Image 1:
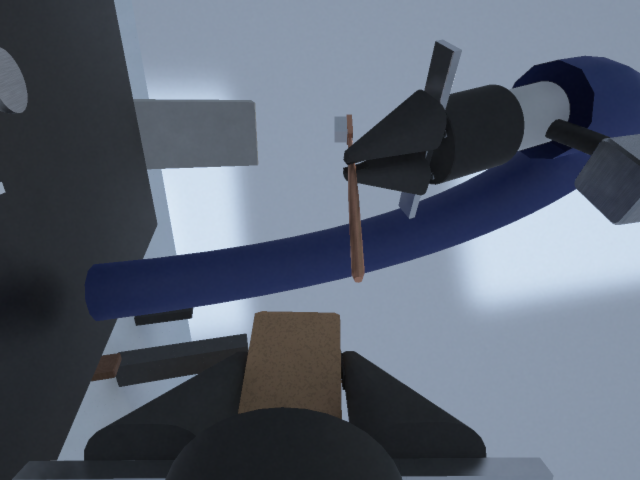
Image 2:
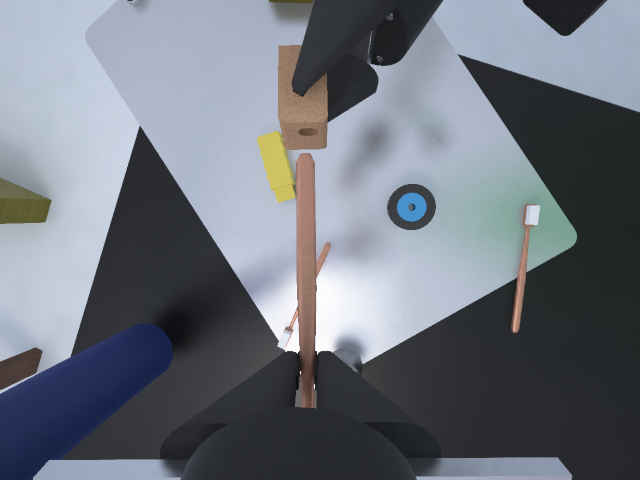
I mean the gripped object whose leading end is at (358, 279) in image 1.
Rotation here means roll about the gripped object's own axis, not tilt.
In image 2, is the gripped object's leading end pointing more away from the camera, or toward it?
Away
